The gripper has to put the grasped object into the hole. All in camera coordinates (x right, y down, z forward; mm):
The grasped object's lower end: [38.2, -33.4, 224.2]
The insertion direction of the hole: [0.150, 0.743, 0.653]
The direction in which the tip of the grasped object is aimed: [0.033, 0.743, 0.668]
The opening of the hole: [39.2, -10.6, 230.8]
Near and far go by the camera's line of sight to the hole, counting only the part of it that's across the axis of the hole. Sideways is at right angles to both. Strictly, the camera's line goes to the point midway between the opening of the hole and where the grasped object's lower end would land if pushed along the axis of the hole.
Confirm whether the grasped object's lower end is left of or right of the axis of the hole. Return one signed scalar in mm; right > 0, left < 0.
+1.3
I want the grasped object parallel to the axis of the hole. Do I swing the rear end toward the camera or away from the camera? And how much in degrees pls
0 deg
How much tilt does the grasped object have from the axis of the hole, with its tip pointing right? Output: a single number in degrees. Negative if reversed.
-7
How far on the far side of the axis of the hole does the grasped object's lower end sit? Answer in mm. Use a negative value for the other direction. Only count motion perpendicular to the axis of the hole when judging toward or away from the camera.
+10.2
